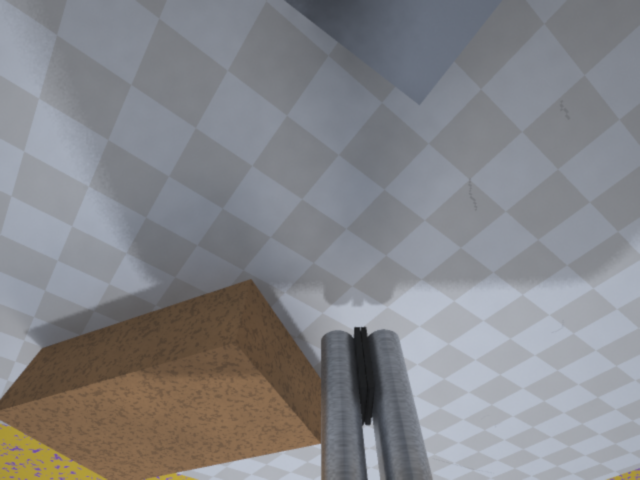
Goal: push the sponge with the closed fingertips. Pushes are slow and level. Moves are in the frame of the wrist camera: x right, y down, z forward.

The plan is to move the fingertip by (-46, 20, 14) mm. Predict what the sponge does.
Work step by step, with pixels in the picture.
The push goes from (359, 345) to (227, 388).
In the picture, it goes mostly left.
The center of mass is at (176, 394). Projected to the push's height, it's at (170, 407).
The push's line passes through the center of mass.
Pushing left, through the center of mass, slides it with almost no turn.
Answer: It slides along with almost no turn.
